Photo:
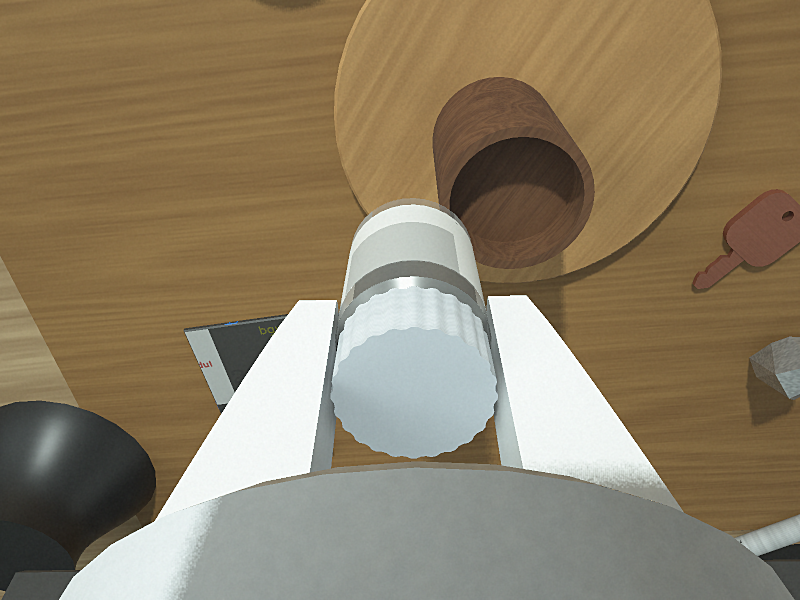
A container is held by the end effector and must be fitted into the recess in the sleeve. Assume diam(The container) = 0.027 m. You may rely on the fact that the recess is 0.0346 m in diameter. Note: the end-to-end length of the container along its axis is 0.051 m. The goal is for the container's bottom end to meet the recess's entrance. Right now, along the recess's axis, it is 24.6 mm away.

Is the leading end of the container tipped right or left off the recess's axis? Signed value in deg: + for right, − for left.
-0.6
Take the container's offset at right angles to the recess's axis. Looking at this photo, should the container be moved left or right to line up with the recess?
It should be moved right.
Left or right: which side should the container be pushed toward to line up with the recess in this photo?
right
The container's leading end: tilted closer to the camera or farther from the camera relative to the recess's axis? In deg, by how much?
Farther, 3.0 deg
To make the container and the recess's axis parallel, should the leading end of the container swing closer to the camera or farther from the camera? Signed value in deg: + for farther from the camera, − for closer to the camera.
-3.0
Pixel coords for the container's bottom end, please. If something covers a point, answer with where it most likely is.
[411, 251]
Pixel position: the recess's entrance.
[516, 202]
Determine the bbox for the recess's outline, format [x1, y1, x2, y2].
[449, 137, 584, 260]
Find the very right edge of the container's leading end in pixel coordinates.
[461, 241]
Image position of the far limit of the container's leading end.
[422, 294]
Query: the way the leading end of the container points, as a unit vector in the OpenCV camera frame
[0.01, -0.50, 0.86]
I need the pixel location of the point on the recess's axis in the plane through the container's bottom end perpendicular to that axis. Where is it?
[533, 248]
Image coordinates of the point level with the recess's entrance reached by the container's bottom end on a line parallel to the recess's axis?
[410, 205]
